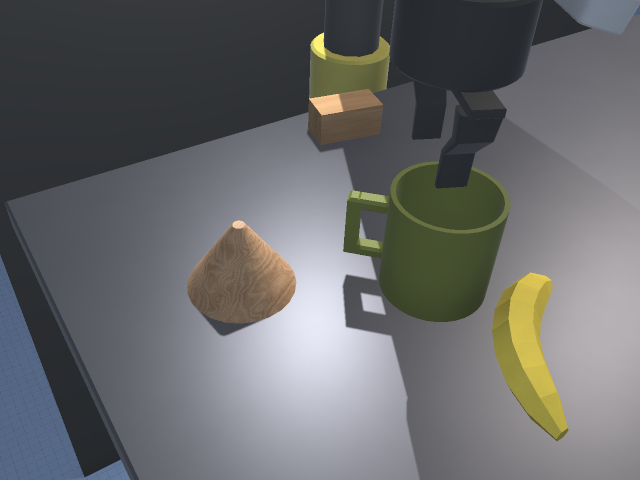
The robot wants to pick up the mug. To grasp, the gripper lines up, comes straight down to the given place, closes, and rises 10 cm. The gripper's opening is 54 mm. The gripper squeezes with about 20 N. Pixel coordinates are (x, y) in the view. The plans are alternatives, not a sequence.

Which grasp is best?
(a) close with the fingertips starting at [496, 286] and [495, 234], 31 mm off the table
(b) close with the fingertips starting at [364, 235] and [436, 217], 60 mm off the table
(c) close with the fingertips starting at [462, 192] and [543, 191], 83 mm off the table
(b)
